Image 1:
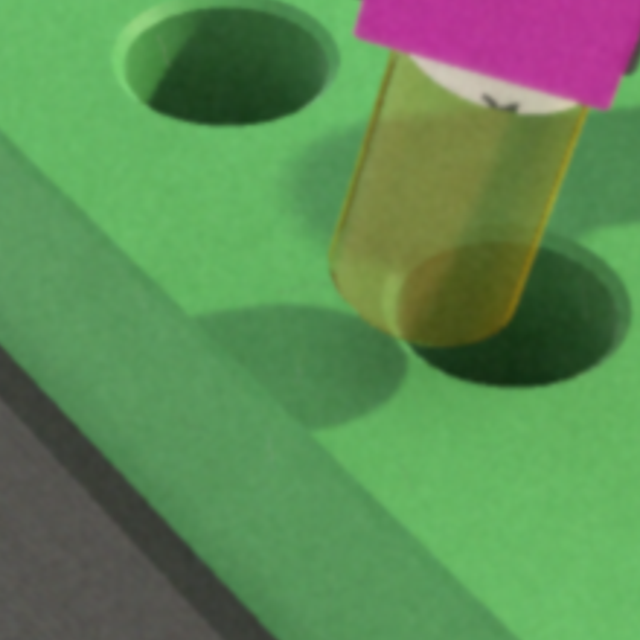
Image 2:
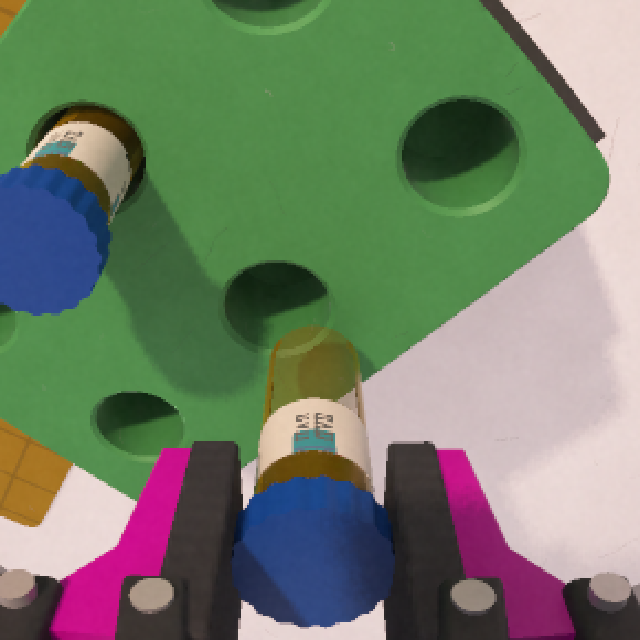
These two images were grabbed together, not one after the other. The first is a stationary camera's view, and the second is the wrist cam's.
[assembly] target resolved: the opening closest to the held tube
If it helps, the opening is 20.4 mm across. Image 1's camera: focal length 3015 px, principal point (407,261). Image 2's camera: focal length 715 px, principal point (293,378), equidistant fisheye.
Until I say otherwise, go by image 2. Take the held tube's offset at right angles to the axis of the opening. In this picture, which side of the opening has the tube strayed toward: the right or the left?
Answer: It has strayed toward the right.
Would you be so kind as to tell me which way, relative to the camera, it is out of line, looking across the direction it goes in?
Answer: Away from the camera
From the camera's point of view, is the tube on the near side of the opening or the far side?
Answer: The far side.
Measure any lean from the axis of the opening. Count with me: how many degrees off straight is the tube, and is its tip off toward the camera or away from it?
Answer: 11.7 degrees, away from the camera.
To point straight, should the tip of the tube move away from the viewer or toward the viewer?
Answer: toward
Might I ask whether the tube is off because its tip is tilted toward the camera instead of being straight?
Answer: No
